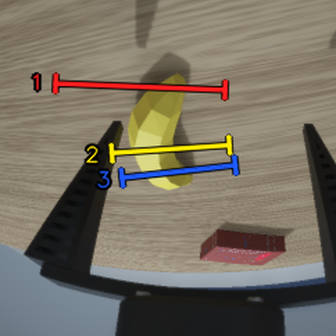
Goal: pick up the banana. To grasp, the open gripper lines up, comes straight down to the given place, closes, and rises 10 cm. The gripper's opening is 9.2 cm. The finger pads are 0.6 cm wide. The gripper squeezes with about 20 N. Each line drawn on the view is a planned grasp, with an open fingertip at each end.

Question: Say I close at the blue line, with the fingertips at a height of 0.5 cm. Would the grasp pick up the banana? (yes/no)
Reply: yes
